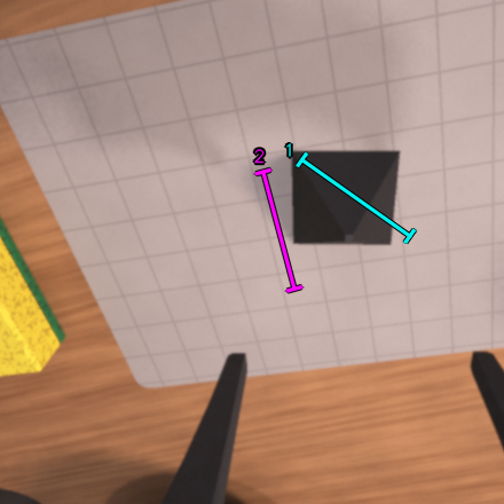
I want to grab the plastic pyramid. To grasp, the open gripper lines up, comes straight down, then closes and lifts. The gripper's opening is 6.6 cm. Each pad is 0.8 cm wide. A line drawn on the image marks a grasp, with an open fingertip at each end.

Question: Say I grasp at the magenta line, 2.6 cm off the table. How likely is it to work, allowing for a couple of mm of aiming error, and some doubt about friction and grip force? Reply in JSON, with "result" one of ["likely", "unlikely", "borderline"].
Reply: {"result": "unlikely"}
